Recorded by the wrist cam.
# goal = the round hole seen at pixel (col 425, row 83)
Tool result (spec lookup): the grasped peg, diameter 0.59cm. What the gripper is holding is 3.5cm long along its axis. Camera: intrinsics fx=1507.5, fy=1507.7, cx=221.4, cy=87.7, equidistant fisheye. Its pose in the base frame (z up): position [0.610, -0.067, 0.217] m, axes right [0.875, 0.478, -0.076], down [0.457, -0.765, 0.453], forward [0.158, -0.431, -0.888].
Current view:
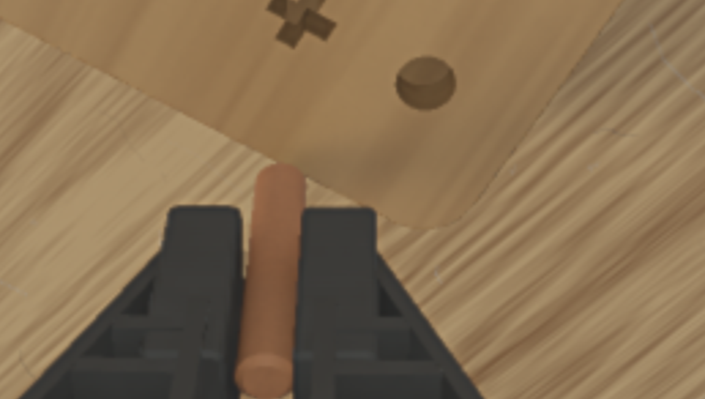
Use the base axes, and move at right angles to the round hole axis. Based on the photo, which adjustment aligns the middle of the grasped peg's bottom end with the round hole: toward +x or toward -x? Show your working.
Move to the right ≈ 16.3 mm, along [0.86, 0.52, 0.00]
Move away from the viewer ≈ -11.8 mm, along [0.52, -0.86, 0.00]
x: 16.3 × 0.86 + -11.8 × 0.52 = 7.9 mm
So: +x
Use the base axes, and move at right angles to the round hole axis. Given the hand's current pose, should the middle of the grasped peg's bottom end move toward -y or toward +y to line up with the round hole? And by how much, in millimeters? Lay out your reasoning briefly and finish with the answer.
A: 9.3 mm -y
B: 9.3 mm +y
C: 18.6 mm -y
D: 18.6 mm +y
Move to the right ≈ 16.3 mm, along [0.86, 0.52, 0.00]
Move away from the viewer ≈ -11.8 mm, along [0.52, -0.86, 0.00]
y: 16.3 × 0.52 + -11.8 × -0.86 = 18.6 mm
So: D
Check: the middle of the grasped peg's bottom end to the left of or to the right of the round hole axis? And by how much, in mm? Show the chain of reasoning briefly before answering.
Tip at (281, 181), round hole at (425, 83)
Gap along the axis ≈ 1.3 mm
Pushed straight in, it lands at (281, 175)
Its miss has a component of 144.4 px to the left
Scale that way ≈ 8.85 px/mm
Offset = 144.4 / 8.85 = 16.3 mm
So: Left, 16.3 mm
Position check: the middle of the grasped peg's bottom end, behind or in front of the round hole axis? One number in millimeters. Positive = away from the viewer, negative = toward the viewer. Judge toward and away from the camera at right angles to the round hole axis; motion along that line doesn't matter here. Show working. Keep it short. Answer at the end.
Tip at (281, 181), round hole at (425, 83)
Gap along the axis ≈ 1.3 mm
Pushed straight in, it lands at (281, 175)
Its miss has a component of 91.7 px away from the viewer
Scale that way ≈ 7.78 px/mm
Offset = 91.7 / 7.78 = 11.8 mm
So: 11.8
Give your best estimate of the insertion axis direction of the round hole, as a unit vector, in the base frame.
[0.00, 0.00, -1.00]
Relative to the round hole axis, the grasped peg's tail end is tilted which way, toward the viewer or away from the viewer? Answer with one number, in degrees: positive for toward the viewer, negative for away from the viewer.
-2
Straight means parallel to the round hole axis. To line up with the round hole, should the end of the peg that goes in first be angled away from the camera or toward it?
away
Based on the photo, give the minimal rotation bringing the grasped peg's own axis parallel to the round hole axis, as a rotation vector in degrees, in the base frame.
[-2, -1, 0]
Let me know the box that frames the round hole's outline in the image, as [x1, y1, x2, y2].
[395, 56, 456, 110]
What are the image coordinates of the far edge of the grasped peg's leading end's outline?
(281, 197)
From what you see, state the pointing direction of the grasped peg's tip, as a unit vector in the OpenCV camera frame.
[0.07, -0.49, 0.87]
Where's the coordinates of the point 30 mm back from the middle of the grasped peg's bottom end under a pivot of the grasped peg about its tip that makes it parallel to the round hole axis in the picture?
(268, 337)
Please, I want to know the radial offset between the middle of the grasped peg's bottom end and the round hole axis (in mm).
20.1 mm
